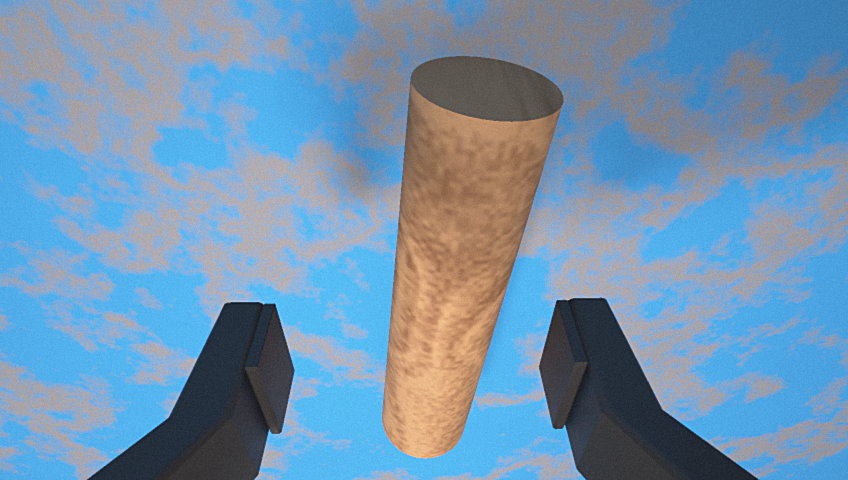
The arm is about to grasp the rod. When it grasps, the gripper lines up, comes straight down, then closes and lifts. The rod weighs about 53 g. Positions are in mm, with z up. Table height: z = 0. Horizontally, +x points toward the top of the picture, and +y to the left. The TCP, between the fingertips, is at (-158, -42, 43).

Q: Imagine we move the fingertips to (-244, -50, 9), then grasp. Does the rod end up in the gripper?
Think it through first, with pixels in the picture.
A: Open fingertips: (366, 407) and (510, 405)
Their height above the table: 9 mm
Way in: clear.
The fingers overlap it by 21 mm from their tips.
Width at the pads: 29 mm
Once gripped, the pads press on it head-on.
Weight: about 53 g
Center of mass: (445, 300), 61 mm horizontally from the middle of where it's gripped
The pads can hold that.
Answer: Yes.
